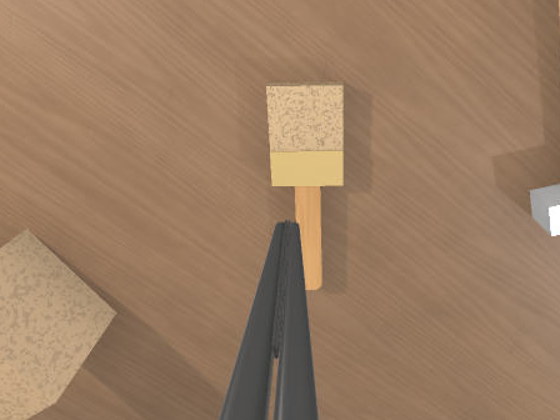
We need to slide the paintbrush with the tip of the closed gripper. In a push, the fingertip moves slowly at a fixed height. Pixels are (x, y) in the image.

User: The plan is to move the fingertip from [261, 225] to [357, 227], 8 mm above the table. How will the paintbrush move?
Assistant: It slides, and turns counterclockwise by about 35° (seen from above).
